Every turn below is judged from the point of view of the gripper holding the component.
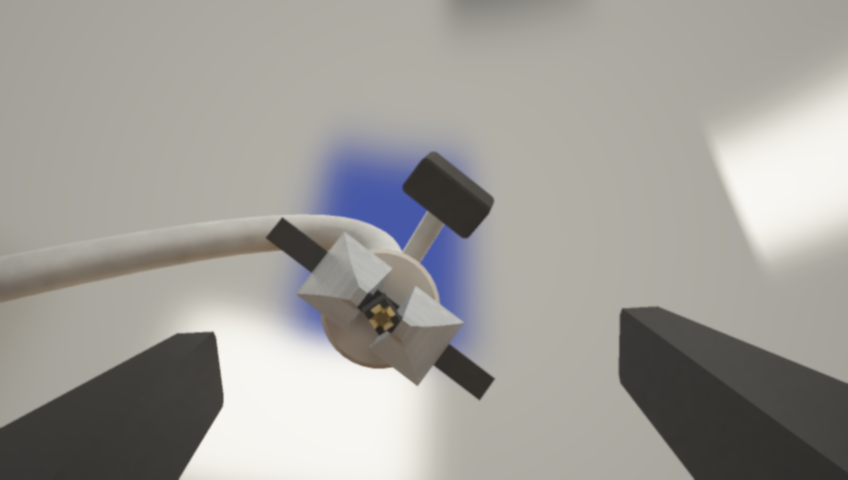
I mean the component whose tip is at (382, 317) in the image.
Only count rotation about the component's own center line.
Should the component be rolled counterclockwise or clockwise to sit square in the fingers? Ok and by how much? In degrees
18.5 degrees clockwise
